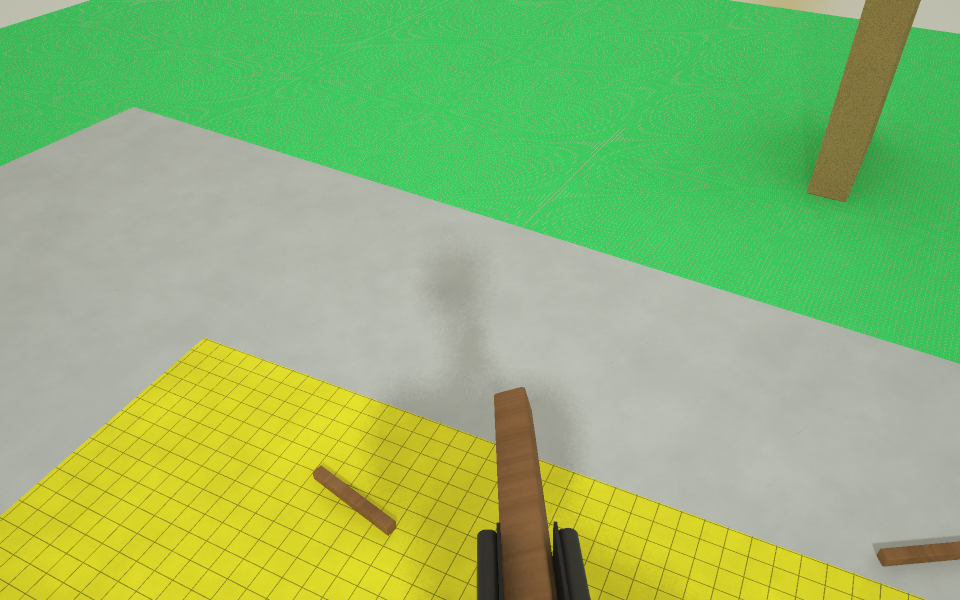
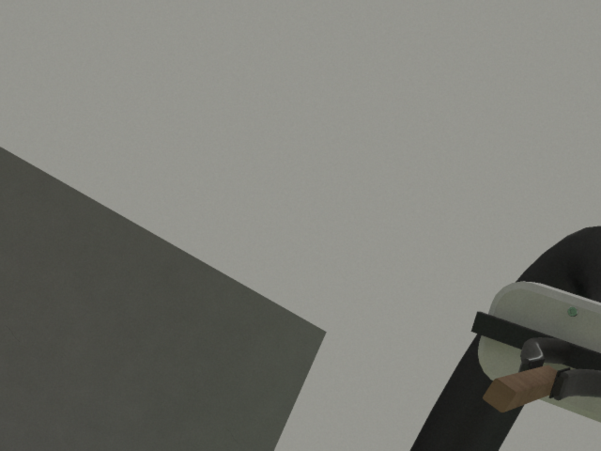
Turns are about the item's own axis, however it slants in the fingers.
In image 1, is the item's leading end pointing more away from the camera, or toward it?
Away
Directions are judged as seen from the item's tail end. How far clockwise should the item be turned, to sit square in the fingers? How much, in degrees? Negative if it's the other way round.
15
